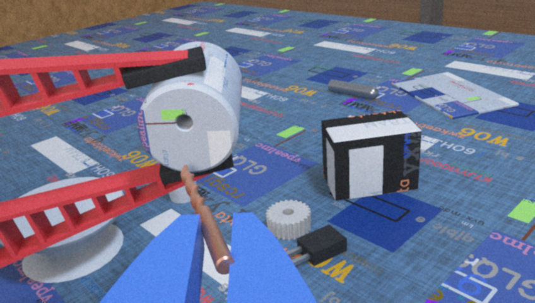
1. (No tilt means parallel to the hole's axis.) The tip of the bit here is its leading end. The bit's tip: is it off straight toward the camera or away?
Away, by 17°.
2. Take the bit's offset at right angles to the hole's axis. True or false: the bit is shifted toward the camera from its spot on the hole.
False
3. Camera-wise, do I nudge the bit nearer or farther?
nearer
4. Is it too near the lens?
No
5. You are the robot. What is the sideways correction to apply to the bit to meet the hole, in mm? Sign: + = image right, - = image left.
-4.5 mm
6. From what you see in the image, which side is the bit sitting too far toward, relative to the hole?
The right
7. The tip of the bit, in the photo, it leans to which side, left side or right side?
left
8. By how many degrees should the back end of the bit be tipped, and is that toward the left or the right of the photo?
11°, toward the left.
